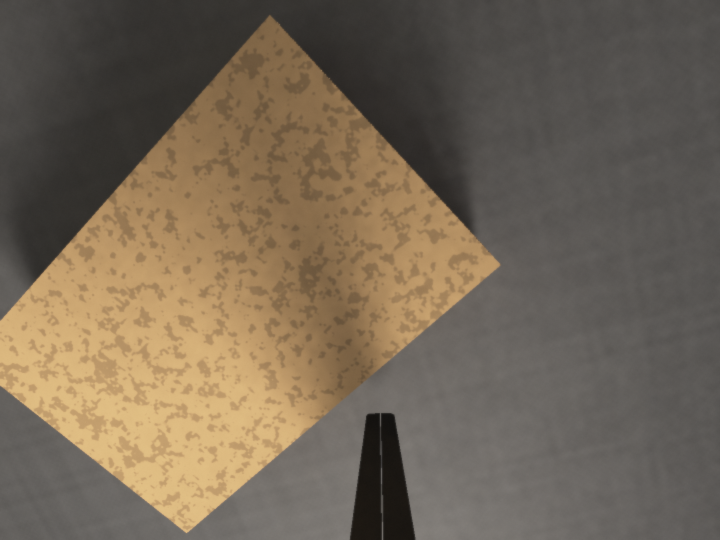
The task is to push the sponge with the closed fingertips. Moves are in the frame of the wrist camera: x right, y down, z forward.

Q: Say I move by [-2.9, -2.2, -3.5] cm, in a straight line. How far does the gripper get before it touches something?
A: About 1.6 cm

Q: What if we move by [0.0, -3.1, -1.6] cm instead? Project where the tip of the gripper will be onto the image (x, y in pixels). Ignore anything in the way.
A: [383, 313]
